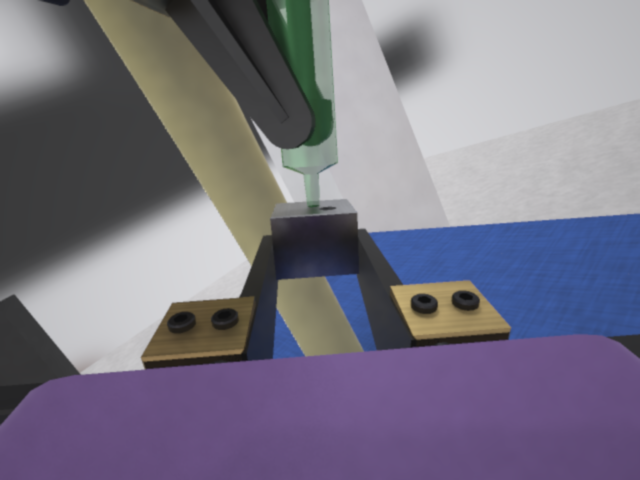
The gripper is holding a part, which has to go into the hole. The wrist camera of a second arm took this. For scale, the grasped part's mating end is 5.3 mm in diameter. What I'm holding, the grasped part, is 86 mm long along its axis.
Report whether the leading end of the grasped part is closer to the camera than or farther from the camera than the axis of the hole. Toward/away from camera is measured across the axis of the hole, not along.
farther
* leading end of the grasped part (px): (313, 206)
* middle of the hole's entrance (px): (327, 208)
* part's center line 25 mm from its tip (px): (307, 130)
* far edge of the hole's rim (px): (327, 206)
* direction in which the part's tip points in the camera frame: [0.07, 0.96, 0.26]
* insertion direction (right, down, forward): [0.06, 0.96, 0.28]
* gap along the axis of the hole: 0.5 mm
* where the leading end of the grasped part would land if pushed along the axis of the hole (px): (313, 207)
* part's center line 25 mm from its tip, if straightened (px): (308, 130)
